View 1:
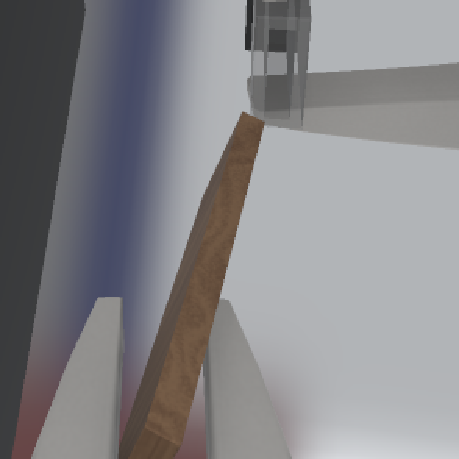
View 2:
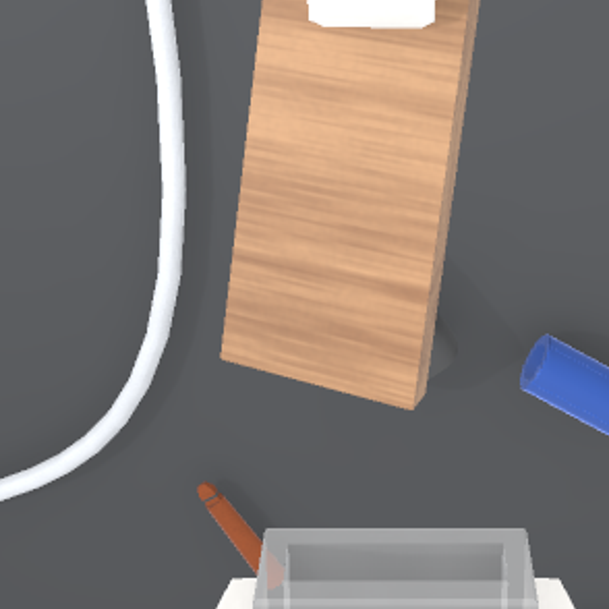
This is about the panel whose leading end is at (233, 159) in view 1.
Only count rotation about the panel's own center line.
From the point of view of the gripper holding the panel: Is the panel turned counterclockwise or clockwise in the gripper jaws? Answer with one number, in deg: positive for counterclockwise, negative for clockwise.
-18.9
